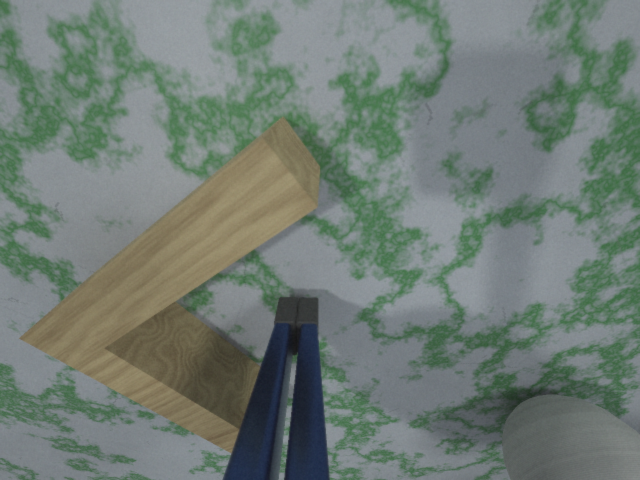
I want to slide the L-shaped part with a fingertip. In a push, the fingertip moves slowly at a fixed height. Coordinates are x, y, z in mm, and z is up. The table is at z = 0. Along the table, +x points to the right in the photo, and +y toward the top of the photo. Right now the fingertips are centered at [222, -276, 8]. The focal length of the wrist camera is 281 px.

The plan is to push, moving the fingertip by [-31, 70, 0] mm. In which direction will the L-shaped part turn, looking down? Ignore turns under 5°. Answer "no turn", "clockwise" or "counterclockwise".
counterclockwise

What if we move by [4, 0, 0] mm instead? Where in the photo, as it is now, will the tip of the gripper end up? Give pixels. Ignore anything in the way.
[308, 313]

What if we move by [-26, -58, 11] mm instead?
[252, 409]

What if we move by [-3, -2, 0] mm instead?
[291, 317]
